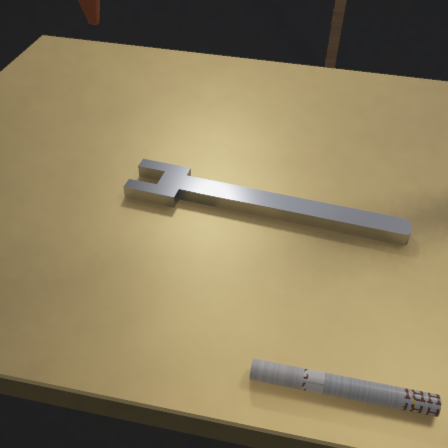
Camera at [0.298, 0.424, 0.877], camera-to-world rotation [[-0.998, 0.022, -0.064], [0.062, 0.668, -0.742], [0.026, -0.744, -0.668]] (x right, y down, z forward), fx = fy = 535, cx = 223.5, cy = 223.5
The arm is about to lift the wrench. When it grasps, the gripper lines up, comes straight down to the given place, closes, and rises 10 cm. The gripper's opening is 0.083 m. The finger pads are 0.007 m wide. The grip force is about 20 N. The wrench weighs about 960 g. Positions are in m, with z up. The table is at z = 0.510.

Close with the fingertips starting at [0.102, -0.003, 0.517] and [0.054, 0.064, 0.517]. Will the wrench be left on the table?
Yes.
